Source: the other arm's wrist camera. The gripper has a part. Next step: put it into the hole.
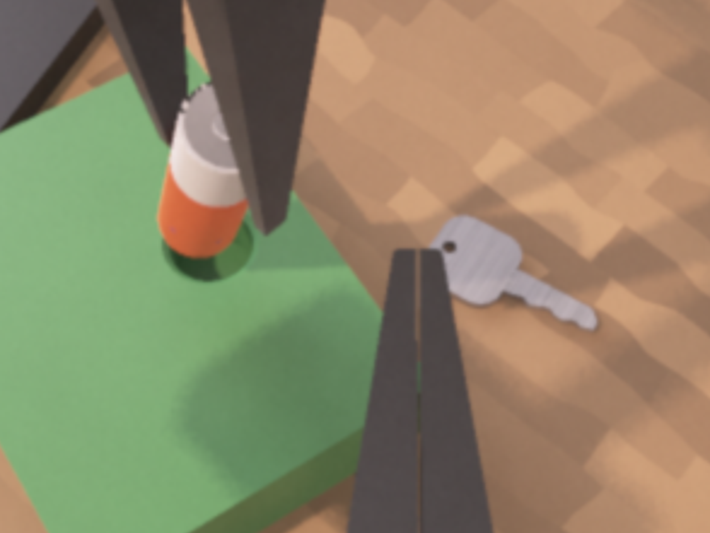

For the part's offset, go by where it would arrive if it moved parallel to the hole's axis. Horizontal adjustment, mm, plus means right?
1.8 mm
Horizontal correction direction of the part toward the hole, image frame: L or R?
R
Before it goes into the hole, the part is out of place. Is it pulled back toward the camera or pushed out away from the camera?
Pulled back
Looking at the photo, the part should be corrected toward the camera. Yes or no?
No
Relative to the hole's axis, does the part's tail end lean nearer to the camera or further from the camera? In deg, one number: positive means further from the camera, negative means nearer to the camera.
-17.6
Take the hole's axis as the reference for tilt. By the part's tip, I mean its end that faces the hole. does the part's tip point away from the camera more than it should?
yes
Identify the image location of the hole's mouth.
(210,241)
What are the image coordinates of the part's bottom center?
(198,219)
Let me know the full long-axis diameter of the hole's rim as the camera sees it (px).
85 px
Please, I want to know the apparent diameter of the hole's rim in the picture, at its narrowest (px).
72 px
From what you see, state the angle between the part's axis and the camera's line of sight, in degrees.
16.1°
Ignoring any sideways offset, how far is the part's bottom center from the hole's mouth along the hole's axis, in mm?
17.8 mm
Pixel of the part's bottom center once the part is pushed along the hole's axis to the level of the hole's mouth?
(206,257)
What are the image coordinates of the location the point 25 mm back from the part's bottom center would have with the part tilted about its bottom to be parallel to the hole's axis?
(186,158)
